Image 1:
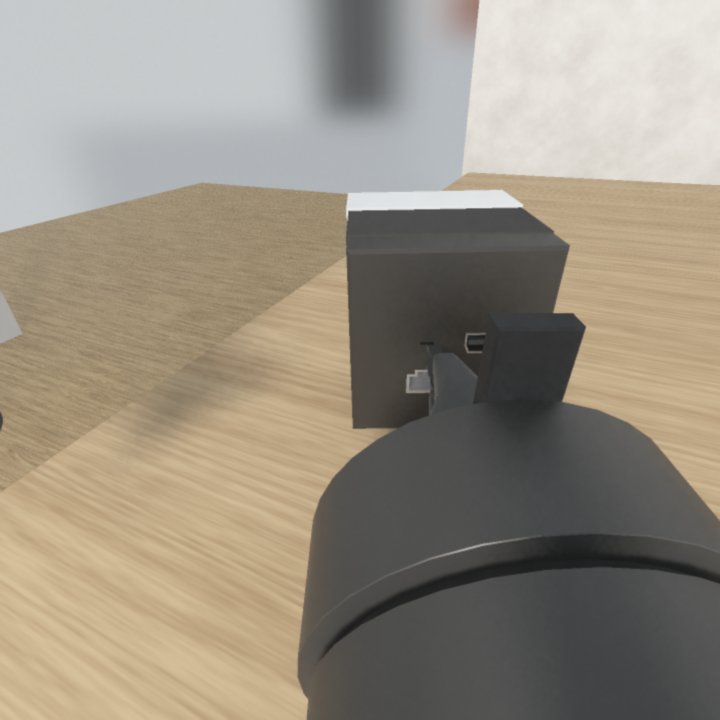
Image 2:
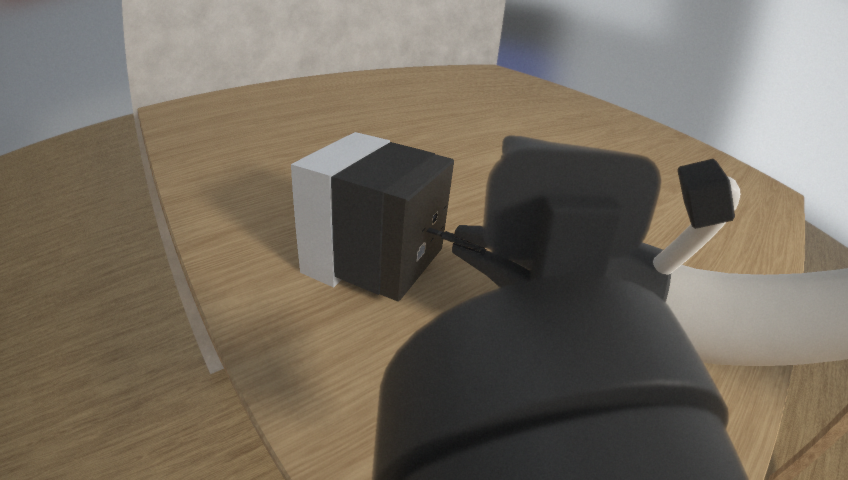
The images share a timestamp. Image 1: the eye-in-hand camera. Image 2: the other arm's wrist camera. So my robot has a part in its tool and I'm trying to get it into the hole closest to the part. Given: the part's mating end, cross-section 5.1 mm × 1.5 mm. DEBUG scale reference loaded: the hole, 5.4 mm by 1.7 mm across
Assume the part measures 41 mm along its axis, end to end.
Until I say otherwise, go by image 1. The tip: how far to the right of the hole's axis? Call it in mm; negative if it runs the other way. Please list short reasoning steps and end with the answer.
Tip at (433, 346), hole at (426, 343)
Gap along the axis ≈ 2.4 mm
Pushed straight in, it lands at (433, 343)
Its miss has a component of 6.0 px right
Scale that way ≈ 2.55 px/mm
Offset = 6.0 / 2.55 = 2.4 mm
Answer: +2.4
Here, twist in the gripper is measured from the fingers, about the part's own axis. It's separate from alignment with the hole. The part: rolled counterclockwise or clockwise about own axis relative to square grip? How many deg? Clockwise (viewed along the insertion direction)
5° clockwise
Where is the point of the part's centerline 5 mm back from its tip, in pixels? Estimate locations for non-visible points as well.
(435, 353)
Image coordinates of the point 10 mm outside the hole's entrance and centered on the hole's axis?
(430, 357)
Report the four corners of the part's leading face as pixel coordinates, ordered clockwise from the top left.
(427, 344), (440, 345), (440, 348), (427, 348)
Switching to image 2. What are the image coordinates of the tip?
(428, 229)
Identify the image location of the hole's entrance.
(423, 230)
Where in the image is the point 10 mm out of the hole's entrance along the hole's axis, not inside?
(436, 234)
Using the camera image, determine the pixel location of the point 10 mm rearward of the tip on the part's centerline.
(440, 233)
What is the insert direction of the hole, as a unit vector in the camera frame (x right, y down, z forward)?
[-0.90, -0.31, 0.31]
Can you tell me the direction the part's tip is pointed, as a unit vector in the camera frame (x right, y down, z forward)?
[-0.90, -0.31, 0.31]
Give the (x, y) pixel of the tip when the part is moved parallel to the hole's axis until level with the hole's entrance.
(425, 228)
